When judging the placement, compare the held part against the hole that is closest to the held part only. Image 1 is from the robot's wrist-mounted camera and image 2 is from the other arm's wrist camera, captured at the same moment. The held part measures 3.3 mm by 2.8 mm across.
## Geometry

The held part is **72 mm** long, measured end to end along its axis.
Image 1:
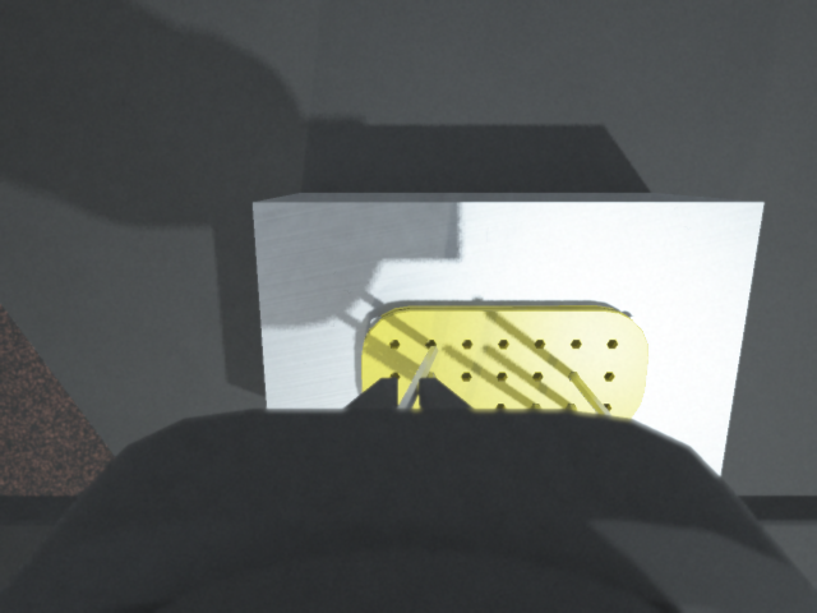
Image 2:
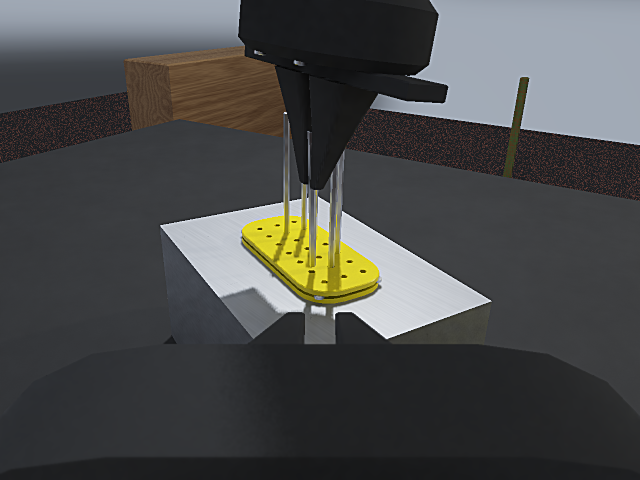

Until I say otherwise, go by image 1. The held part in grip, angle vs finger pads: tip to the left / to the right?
Right
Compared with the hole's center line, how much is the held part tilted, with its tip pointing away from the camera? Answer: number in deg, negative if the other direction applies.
8
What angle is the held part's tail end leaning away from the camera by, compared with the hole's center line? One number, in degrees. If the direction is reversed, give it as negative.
-8
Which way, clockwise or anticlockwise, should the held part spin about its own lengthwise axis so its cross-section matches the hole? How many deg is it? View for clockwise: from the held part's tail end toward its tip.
Can't tell exactly from this view: somewhere between 20° clockwise and 12° anticlockwise. A closer look or another angle would help.
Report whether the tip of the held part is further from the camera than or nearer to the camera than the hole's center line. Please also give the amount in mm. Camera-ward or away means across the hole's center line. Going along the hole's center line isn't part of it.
1.2 mm further
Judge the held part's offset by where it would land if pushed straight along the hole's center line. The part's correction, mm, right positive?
-0.6 mm
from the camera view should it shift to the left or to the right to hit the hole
to the left
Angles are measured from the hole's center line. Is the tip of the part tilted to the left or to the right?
The tip is tilted to the right.
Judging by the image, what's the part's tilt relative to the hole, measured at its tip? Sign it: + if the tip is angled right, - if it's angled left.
8°
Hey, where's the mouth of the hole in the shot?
[430, 344]
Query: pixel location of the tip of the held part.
[433, 350]
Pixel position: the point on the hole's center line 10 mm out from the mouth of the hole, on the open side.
[432, 354]
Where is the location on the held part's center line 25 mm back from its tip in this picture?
[424, 368]
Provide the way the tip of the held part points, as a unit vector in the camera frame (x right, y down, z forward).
[0.15, -0.13, 0.98]
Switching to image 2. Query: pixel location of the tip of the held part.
[312, 265]
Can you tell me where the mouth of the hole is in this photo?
[311, 271]
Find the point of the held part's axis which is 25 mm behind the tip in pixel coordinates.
[312, 224]
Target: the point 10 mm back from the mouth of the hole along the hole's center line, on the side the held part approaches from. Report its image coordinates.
[311, 253]
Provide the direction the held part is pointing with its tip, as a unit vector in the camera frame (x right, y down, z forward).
[0.00, 0.81, 0.59]
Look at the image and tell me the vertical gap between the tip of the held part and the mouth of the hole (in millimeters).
2.6
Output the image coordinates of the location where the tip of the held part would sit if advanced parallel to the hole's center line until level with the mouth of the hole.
[312, 270]
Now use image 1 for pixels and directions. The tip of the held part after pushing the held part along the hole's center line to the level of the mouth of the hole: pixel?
[433, 347]
